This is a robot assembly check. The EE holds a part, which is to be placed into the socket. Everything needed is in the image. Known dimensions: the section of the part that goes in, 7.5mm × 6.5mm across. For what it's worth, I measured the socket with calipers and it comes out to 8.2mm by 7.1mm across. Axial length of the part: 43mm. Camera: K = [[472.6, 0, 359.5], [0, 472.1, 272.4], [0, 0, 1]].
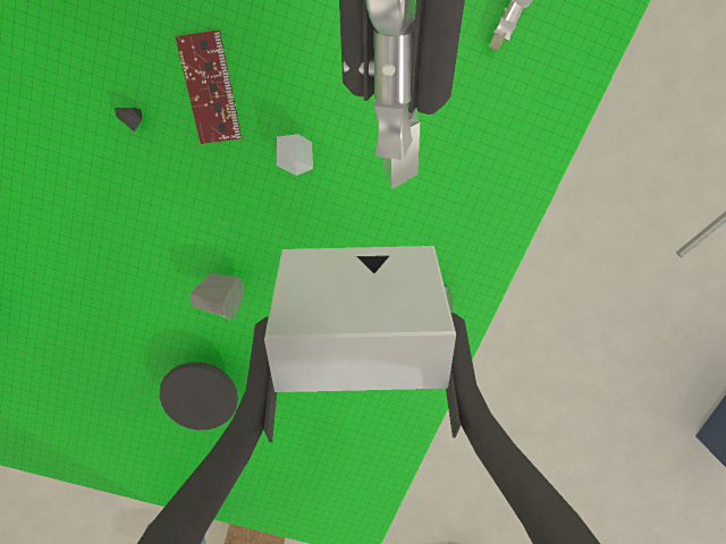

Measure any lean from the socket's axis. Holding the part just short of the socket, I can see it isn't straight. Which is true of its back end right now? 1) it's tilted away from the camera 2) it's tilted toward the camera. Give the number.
2
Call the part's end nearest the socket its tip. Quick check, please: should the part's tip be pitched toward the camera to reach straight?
Yes
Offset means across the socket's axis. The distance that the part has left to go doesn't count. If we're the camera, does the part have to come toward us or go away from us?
toward us
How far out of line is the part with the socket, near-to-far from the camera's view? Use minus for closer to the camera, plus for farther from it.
+1 mm
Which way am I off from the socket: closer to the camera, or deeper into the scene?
Deeper into the scene.
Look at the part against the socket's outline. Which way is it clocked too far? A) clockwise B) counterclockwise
A
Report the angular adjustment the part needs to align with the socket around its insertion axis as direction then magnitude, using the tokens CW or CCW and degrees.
CCW 20
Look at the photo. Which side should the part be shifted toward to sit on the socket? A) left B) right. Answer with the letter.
A
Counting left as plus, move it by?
5 mm
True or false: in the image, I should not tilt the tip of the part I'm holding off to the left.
False
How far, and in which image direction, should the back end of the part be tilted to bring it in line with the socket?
2° to the right
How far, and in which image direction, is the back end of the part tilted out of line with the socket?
2° to the left
